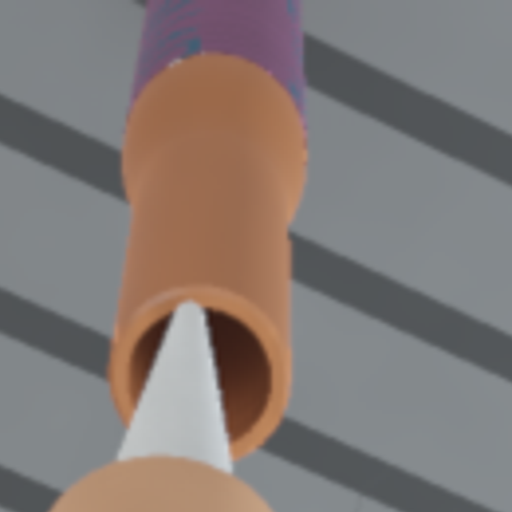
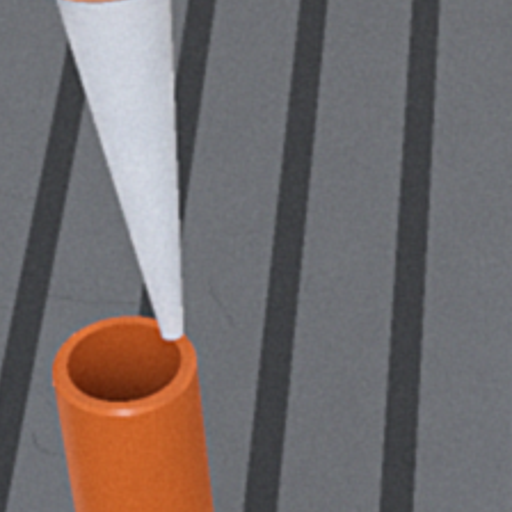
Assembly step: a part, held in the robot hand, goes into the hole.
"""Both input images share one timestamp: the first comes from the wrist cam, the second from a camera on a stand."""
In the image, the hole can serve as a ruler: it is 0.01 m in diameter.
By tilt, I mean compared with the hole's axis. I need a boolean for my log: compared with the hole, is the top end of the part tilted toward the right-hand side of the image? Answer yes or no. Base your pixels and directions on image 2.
no
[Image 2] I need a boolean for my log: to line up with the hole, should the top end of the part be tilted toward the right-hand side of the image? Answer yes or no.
yes
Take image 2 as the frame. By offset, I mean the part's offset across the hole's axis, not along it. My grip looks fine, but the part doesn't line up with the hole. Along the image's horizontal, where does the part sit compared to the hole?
To the right of it.
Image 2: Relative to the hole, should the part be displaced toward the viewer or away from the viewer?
Toward the viewer
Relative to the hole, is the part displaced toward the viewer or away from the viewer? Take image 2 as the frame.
Away from the viewer
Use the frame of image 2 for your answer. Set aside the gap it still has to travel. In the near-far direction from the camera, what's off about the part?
It's too far from the camera.
